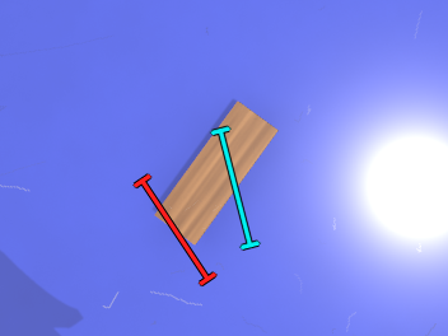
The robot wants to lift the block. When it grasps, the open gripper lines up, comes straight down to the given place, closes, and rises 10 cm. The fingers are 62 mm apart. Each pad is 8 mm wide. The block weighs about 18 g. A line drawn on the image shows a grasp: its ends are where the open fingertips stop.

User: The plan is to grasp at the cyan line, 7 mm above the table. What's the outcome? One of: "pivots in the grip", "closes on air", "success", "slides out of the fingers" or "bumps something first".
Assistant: bumps something first
